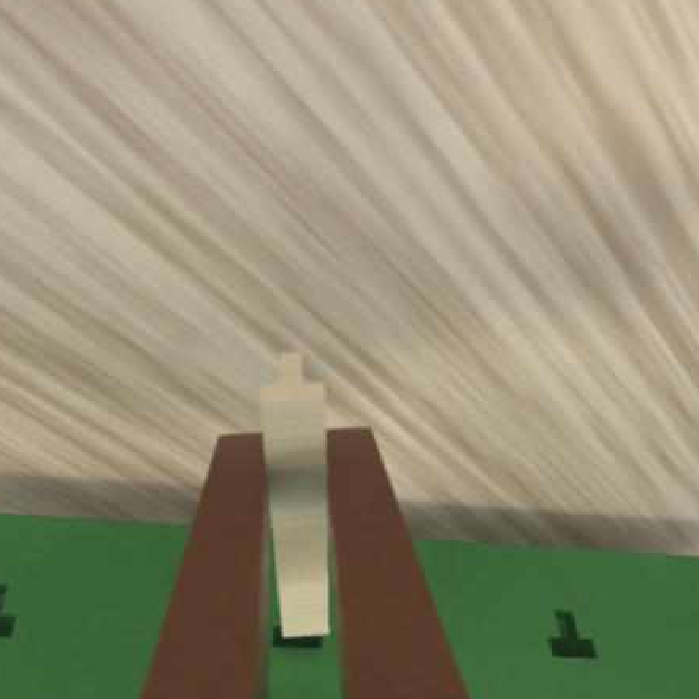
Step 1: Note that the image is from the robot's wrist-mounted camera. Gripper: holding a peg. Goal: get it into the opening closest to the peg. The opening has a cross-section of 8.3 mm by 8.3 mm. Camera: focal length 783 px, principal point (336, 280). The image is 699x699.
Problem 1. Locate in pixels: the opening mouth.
(297, 622)
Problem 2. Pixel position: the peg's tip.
(304, 613)
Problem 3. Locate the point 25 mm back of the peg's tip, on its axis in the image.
(300, 530)
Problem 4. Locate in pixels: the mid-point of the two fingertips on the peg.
(295, 440)
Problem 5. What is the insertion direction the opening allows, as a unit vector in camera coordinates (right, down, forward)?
[-0.20, 0.74, 0.65]
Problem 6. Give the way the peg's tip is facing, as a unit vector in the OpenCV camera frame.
[0.00, 0.75, 0.66]
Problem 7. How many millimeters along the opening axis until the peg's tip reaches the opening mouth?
3.2 mm
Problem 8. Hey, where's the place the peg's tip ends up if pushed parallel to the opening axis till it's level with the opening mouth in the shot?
(301, 622)
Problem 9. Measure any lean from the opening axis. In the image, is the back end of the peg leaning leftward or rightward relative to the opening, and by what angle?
Leftward, 10.8°
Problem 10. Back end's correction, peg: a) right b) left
a
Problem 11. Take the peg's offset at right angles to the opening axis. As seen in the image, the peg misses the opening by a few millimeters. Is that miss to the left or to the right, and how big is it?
To the right, 0.7 mm
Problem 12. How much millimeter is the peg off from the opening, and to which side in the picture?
0.7 mm to the right
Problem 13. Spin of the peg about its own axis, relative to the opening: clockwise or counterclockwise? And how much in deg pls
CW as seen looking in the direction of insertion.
counterclockwise, 1.1 degrees
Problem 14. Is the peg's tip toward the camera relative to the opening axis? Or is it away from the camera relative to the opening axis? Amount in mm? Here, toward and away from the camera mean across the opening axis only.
away, 0.3 mm
